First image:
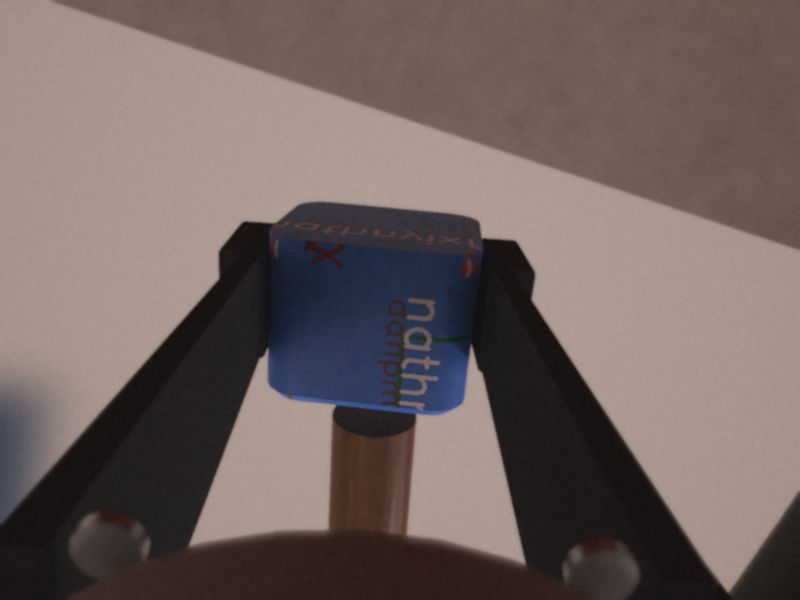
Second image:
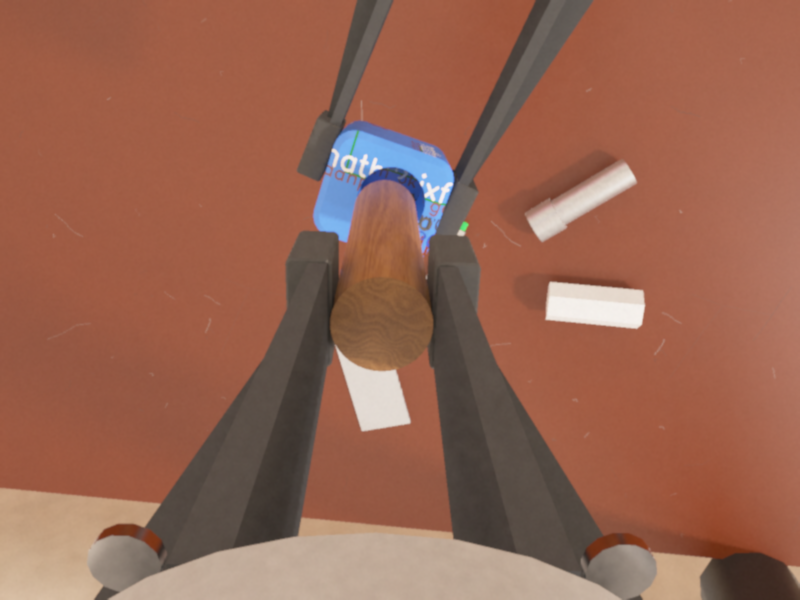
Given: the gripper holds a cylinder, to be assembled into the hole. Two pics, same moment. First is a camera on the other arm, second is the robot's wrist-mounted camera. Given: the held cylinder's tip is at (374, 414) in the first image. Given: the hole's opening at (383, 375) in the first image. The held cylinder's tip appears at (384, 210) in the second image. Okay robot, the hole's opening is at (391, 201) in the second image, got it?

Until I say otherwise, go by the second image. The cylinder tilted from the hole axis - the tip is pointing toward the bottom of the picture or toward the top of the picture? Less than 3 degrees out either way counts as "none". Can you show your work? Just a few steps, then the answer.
Tip at (384, 210)
50 mm back along its center line: (383, 253)
If it were straight, that would be at (382, 250)
The difference has a component of 2.6 px toward the bottom of the picture
At about 3.4 px/mm, that's 2.6 / 3.4 = 0.8 mm
Its rear end leans asin(0.8 / 50) = 1° that way, so its tip points toward the top of the picture
Final answer: none

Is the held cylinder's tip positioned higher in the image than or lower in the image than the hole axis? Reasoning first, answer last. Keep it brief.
Tip at (384, 210), hole at (391, 201)
Gap along the axis ≈ 12.1 mm
Pushed straight in, it lands at (385, 203)
Its miss has a component of 2.1 px toward the bottom of the picture
Scale that way ≈ 2.67 px/mm
Offset = 2.1 / 2.67 = 0.8 mm
Final answer: lower

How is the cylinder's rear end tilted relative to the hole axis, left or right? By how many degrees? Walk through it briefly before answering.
Tip at (384, 210)
50 mm back along its center line: (383, 253)
If it were straight, that would be at (382, 250)
The difference has a component of 1.7 px right
At about 3.54 px/mm, that's 1.7 / 3.54 = 0.5 mm
Its rear end leans asin(0.5 / 50) = 1° that way, so its tip points left
Final answer: 1 degree right
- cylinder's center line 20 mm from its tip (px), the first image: (370, 480)
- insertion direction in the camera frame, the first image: [0.08, -0.94, -0.33]
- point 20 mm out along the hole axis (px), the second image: (390, 213)
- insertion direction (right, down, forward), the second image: [0.00, -0.35, 0.94]
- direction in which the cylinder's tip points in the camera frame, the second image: [-0.01, -0.37, 0.93]
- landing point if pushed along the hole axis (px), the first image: (377, 372)
